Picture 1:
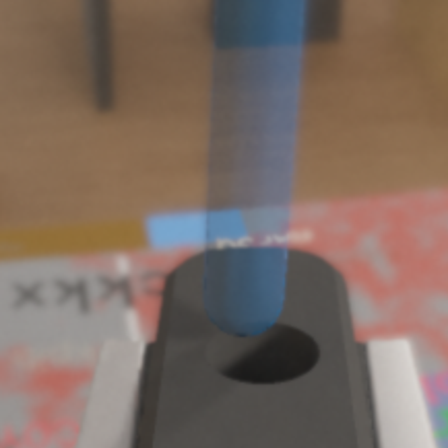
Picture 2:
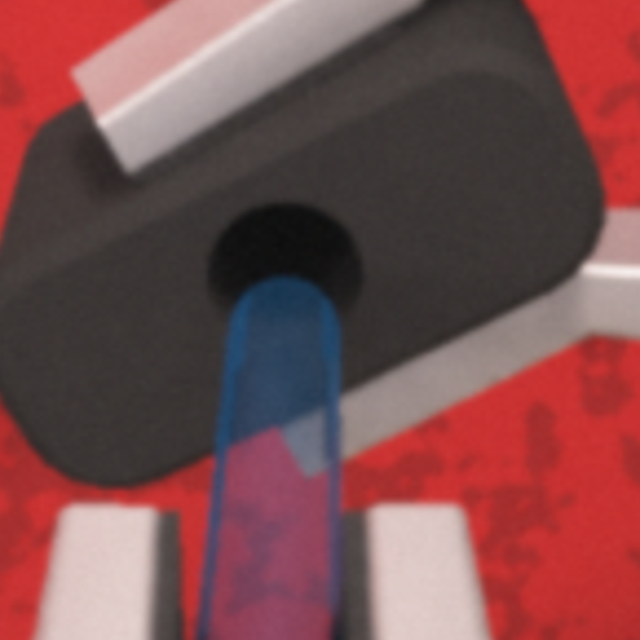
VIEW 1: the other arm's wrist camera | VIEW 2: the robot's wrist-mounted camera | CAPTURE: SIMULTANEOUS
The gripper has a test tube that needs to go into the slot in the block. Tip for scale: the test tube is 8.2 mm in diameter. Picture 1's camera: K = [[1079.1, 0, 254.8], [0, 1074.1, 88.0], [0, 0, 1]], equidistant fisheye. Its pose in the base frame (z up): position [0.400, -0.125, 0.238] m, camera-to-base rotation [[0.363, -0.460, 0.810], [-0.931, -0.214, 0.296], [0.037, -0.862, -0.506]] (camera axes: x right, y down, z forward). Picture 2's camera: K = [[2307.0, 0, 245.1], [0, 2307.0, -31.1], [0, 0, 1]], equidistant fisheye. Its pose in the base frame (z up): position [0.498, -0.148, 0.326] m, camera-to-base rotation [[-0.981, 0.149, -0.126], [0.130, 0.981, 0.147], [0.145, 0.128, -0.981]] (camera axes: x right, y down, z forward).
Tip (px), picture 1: [241, 330]
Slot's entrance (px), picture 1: [262, 351]
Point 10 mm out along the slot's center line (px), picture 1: [262, 268]
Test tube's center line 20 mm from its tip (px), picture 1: [251, 153]
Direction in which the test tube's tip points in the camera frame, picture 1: [-0.05, 0.94, 0.33]
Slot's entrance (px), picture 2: [284, 275]
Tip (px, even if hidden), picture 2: [285, 315]
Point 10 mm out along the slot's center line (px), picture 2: [286, 327]
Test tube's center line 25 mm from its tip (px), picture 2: [278, 449]
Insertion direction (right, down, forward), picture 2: [0.01, -0.25, 0.97]
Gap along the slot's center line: 2.0 mm
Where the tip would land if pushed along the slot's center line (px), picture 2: [284, 305]
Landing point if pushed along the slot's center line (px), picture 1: [241, 345]

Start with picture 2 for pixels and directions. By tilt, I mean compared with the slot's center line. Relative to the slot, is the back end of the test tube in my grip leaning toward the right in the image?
No

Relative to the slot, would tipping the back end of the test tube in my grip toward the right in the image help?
Yes

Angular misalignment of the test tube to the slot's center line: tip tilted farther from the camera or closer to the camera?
Farther

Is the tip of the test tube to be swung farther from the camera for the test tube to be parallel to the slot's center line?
No

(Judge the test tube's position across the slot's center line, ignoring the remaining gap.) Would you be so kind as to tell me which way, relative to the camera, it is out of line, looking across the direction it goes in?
Away from the camera

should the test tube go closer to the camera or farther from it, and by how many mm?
closer to the camera, 2.5 mm
